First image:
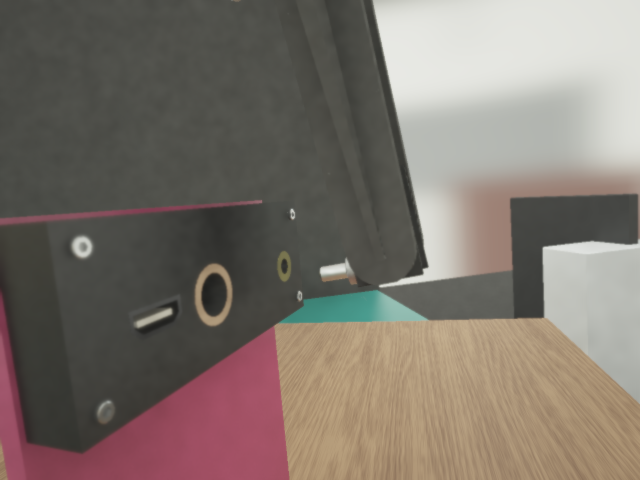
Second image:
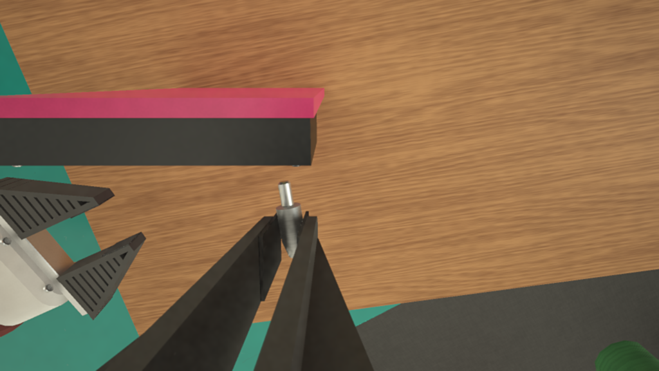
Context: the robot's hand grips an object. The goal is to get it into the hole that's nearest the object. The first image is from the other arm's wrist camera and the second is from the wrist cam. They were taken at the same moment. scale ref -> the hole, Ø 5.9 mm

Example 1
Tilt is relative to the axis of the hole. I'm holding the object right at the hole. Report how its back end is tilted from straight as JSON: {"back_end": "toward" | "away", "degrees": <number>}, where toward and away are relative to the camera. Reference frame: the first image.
{"back_end": "away", "degrees": 7}

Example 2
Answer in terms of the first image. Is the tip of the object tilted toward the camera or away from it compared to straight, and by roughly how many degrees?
Toward the camera, 7°

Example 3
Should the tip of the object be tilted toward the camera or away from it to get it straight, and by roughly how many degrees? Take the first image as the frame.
Away from the camera, 7°

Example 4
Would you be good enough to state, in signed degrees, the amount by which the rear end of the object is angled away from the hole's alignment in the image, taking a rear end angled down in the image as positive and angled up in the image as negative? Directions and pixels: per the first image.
-8°

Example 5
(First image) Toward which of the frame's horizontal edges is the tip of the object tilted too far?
Toward the bottom edge

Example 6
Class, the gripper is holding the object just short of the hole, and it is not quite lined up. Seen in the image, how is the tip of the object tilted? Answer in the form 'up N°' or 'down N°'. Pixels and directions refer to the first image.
down 8°

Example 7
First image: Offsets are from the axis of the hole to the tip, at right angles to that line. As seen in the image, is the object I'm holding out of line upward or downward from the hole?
downward

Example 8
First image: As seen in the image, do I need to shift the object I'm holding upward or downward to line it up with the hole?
upward

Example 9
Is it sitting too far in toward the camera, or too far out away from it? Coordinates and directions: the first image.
Too far out away from it

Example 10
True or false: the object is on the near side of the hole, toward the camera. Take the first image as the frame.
False

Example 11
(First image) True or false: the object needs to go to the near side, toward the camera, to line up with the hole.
True
